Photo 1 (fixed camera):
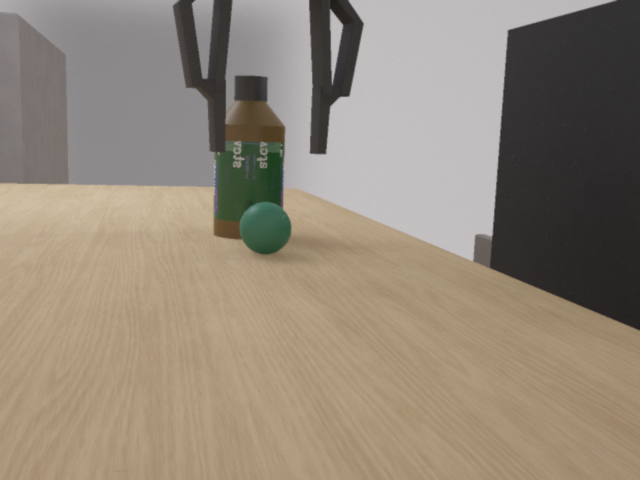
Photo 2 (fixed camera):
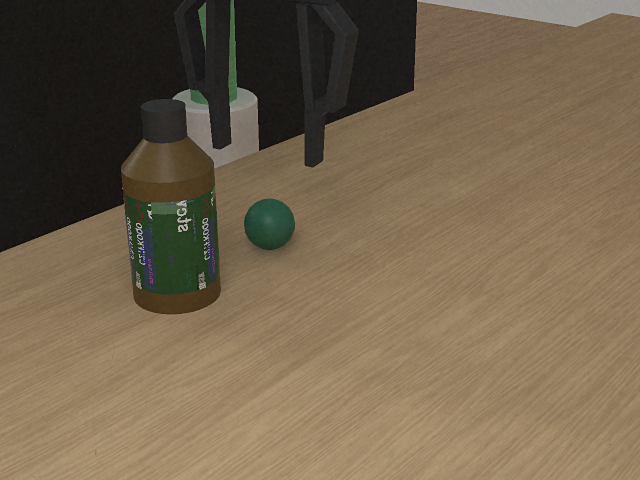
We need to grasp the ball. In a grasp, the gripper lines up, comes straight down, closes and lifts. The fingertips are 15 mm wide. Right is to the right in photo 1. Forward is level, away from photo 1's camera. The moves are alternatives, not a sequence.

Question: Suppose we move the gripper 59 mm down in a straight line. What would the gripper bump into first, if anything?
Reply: Nothing

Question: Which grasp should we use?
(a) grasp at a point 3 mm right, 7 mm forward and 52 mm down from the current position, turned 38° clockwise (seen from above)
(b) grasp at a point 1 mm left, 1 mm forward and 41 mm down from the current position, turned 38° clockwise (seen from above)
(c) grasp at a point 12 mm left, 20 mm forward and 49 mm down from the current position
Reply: (a)

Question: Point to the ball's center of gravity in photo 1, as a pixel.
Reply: (265, 228)

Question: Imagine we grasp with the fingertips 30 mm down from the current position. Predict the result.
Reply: The fingers miss it, and close on air.

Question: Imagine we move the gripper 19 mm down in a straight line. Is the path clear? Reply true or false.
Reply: true
